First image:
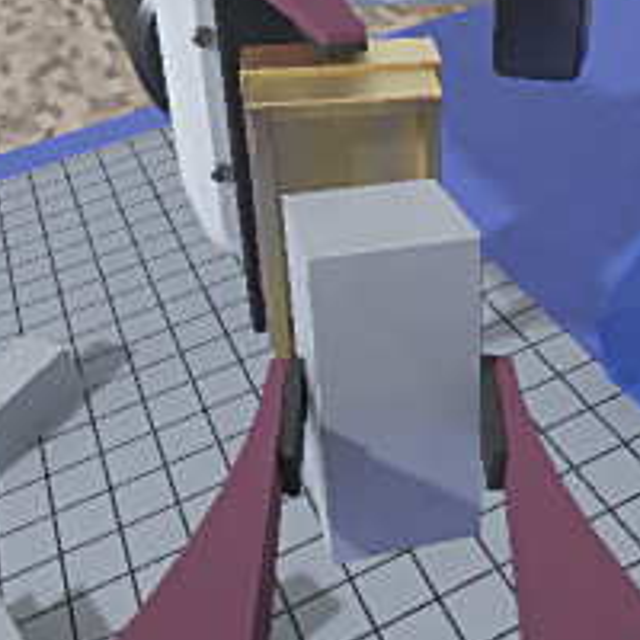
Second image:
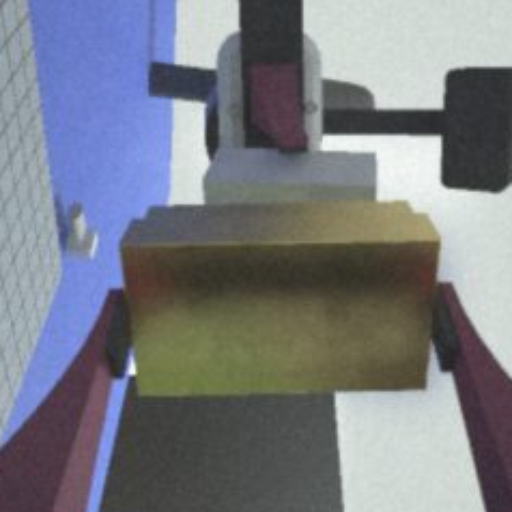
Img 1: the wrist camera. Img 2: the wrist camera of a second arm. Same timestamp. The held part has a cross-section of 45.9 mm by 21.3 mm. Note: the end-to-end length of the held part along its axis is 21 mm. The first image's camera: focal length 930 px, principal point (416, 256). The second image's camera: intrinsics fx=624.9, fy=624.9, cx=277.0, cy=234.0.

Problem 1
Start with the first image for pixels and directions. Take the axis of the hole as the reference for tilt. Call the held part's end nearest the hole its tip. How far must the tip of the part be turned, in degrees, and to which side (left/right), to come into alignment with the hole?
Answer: 8 degrees, right

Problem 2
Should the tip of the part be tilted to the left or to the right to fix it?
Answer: The tip should be tilted to the right.

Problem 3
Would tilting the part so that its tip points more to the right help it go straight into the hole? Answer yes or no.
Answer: yes

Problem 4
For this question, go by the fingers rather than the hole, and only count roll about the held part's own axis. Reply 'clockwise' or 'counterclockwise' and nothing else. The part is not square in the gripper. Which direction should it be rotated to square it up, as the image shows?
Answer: clockwise

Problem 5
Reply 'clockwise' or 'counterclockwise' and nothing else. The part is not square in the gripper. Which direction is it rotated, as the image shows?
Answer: counterclockwise

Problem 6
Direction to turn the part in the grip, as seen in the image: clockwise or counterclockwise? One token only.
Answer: clockwise

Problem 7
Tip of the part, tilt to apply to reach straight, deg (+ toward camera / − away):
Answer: 7°

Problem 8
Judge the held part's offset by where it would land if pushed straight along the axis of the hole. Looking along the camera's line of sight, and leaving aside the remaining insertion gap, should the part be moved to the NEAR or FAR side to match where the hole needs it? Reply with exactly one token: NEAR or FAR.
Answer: FAR
